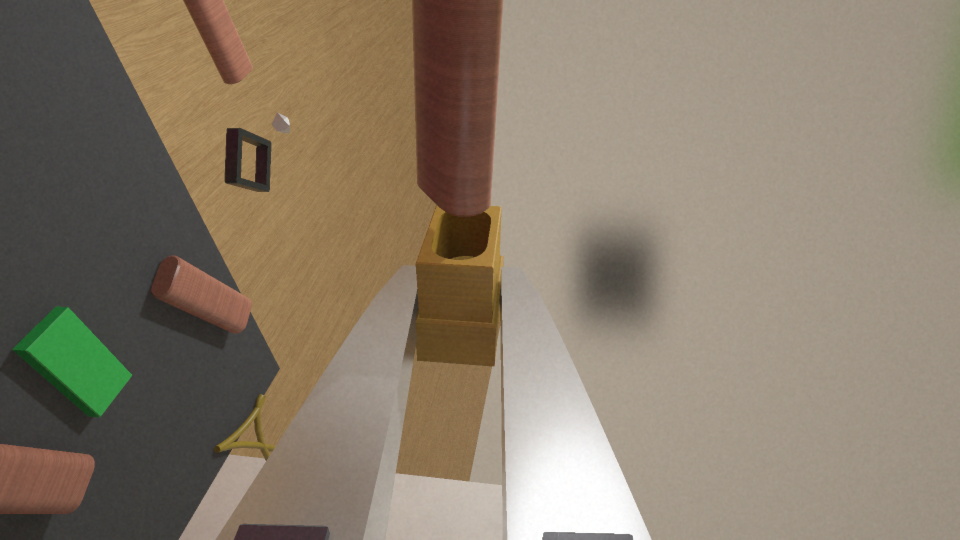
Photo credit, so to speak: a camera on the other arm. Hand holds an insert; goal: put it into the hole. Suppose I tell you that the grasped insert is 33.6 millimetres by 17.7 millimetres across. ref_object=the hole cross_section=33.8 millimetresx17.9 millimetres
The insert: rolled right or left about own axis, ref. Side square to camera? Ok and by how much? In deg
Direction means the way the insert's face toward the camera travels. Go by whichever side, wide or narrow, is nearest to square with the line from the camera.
right, 27°
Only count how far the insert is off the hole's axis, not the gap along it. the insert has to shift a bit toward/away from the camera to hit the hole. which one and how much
toward, 12 mm
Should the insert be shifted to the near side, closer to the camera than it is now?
Yes
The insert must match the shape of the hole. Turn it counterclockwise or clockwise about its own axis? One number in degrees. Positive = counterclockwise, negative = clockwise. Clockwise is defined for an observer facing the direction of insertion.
-35
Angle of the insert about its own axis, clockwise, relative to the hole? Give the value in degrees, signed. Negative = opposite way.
-35
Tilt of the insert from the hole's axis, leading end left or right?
left
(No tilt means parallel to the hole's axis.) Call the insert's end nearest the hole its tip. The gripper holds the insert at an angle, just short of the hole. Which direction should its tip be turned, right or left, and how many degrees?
Right, 2 degrees
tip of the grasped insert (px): (452, 195)
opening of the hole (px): (462, 231)
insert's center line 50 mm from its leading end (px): (455, 37)
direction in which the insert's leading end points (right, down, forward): [-0.04, 0.82, 0.57]
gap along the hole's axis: 8 mm
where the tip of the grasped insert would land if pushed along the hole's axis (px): (453, 214)
